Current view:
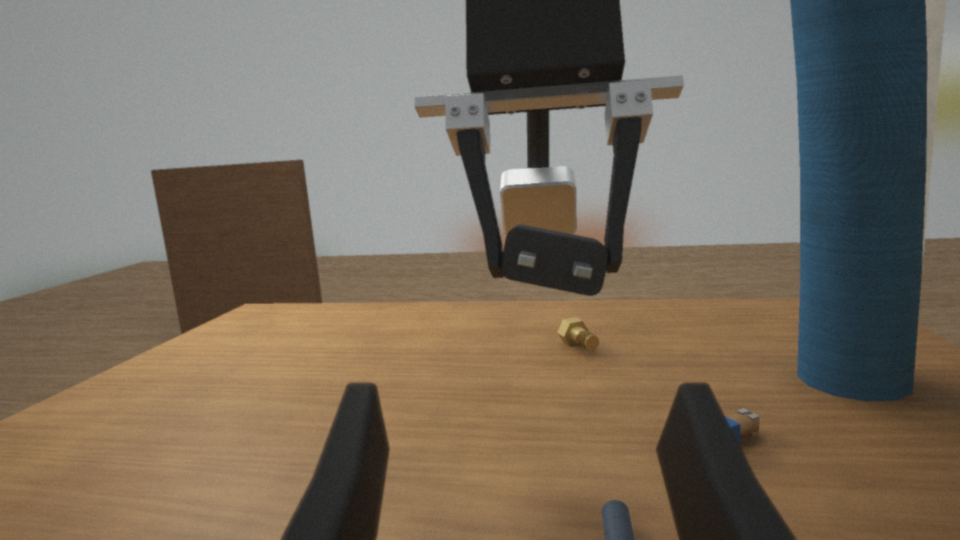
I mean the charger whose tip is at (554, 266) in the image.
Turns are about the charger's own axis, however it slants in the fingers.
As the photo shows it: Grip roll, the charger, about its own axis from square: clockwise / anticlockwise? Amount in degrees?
clockwise, 14°
